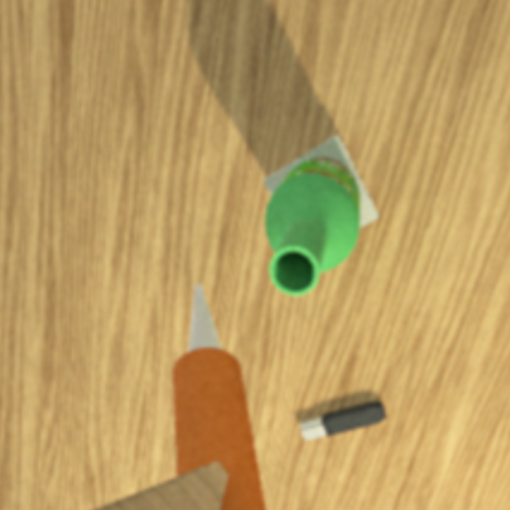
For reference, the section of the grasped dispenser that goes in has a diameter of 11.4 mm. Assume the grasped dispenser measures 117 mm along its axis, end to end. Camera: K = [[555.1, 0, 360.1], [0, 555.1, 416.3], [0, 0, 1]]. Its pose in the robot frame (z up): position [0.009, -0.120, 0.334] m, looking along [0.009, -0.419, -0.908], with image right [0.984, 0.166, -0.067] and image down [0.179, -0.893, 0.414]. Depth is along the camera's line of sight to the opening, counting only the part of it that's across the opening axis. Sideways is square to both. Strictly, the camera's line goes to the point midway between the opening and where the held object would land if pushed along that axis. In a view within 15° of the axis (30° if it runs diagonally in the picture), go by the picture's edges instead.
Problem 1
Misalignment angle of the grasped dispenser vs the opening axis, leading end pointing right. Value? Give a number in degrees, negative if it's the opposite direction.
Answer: -21
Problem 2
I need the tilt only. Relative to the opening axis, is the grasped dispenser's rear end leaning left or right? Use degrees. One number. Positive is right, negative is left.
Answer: +21
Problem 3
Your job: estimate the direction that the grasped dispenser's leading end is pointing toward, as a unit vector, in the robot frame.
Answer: [-0.37, 0.29, -0.88]
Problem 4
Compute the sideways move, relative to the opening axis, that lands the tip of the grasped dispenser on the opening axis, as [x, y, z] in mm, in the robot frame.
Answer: [31.2, 10.3, -1.4]
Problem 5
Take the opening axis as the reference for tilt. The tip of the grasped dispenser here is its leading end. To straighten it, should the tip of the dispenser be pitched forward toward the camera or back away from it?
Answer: The tip should be pitched back away from the camera.
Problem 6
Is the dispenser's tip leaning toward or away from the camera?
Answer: It's leaning toward the camera.
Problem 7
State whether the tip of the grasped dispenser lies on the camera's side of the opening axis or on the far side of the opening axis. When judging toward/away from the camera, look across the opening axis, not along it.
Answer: Far side
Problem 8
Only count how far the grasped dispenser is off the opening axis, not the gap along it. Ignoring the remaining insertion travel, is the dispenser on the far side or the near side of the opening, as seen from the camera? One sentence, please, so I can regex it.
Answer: It is on the far side.
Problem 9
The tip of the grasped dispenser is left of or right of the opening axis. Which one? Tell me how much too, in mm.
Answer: 24 mm left
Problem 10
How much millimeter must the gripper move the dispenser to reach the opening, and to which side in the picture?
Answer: 24 mm to the right
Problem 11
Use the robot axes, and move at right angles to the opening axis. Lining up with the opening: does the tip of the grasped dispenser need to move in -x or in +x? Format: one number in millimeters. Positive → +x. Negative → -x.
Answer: +31
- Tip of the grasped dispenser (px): [198, 287]
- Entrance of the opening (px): [294, 271]
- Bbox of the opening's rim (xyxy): [273, 250, 315, 292]
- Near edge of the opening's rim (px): [305, 254]
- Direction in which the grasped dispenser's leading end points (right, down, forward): [-0.26, -0.69, 0.68]
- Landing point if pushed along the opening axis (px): [198, 286]
